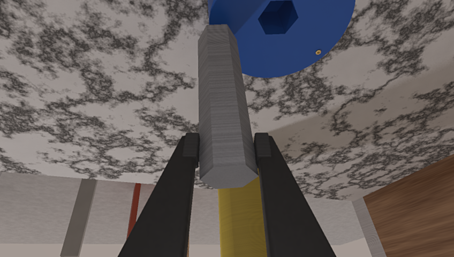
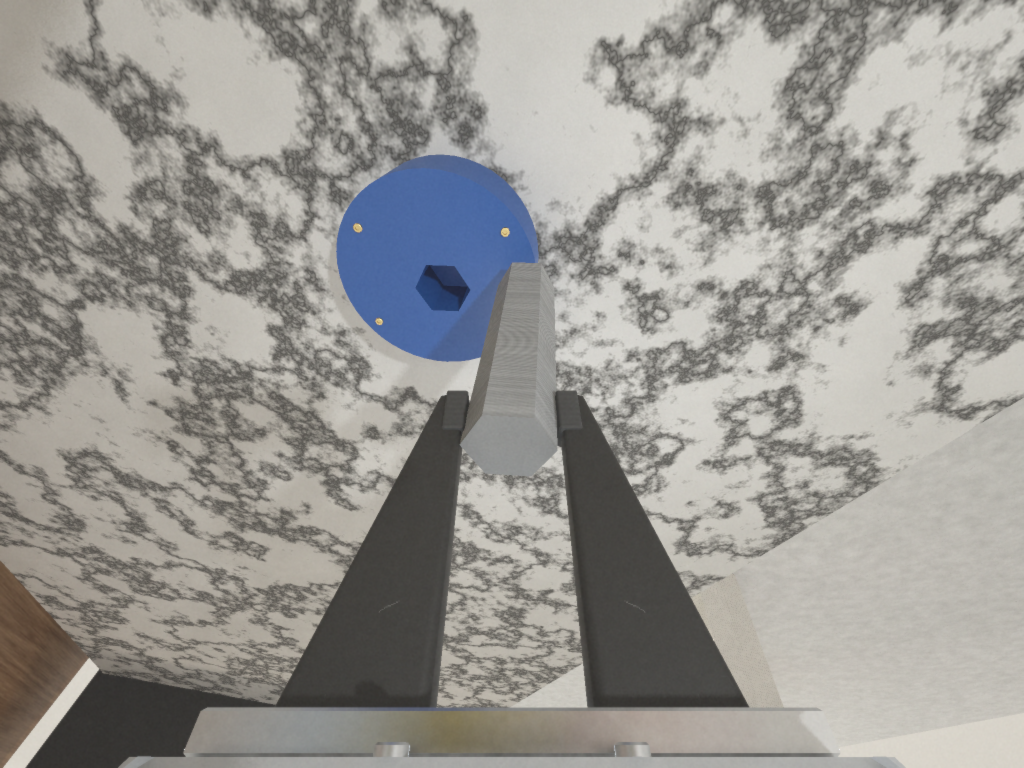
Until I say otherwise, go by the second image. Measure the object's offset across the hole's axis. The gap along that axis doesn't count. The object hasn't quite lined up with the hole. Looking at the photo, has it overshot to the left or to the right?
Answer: It has overshot to the right.

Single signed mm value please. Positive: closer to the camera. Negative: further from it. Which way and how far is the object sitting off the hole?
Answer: 20.8
